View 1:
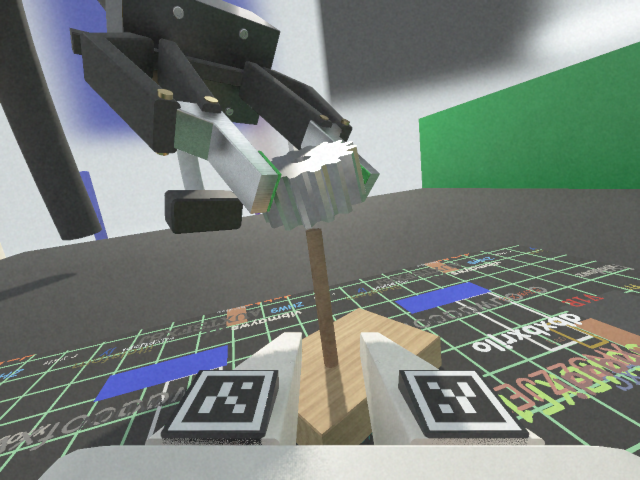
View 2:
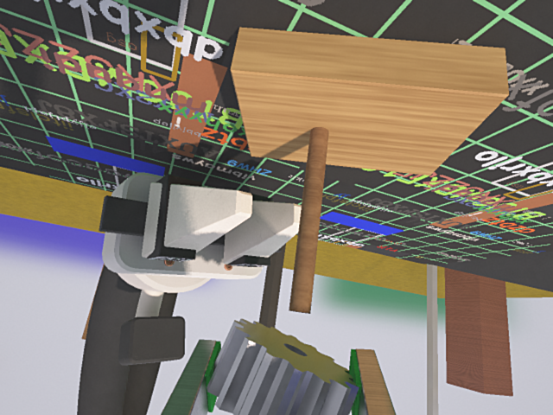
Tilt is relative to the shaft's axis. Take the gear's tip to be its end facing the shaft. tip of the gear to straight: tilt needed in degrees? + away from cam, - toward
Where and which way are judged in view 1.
-16.4°
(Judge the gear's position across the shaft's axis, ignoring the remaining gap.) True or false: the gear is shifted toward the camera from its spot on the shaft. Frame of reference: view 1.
True
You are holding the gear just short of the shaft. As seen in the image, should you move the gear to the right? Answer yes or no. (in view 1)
No
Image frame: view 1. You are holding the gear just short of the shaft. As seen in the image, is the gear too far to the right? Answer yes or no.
Yes
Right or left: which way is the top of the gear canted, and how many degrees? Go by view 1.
Left, 8.7 degrees
